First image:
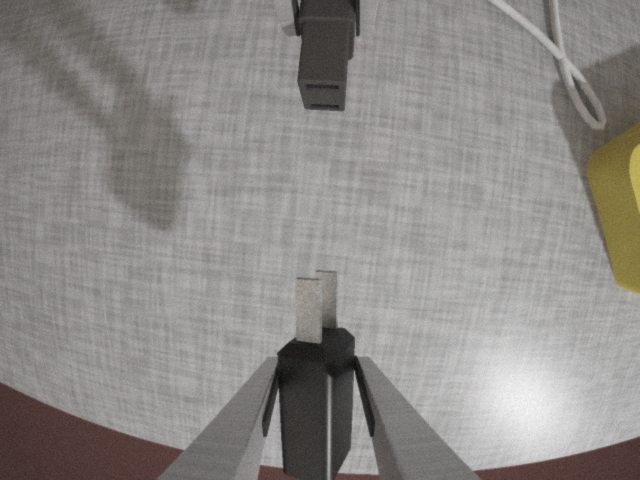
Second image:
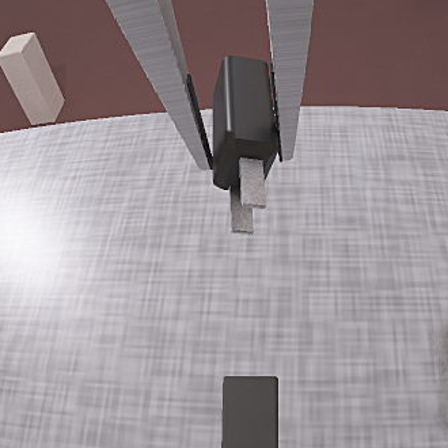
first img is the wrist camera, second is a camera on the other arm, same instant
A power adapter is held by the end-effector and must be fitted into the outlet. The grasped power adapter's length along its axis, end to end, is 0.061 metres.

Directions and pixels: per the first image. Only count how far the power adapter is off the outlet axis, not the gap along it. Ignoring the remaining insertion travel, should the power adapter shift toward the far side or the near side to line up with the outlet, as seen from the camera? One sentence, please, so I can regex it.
It should shift toward the near side.

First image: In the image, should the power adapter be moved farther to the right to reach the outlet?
No

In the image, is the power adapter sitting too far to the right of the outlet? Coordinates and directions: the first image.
Yes

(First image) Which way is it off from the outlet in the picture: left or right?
Right

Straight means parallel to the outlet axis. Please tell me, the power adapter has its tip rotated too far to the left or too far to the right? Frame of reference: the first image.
Too far to the left.

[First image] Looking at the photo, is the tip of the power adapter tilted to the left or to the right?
To the left.

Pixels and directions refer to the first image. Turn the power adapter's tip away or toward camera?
away

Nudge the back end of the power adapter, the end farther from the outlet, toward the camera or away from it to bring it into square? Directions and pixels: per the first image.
Toward the camera

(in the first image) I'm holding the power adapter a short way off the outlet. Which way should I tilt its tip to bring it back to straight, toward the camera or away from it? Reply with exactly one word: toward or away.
away
